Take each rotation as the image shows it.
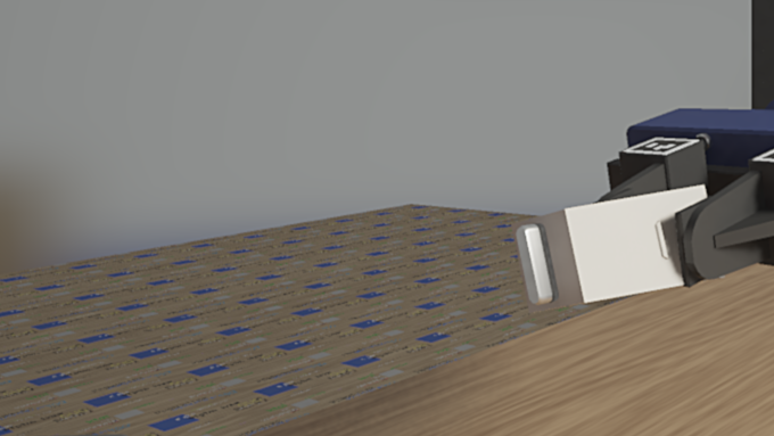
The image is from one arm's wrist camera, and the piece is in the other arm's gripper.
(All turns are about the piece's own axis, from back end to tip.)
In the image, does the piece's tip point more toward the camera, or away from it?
Toward
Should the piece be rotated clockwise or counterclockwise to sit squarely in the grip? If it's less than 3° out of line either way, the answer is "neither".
Clockwise
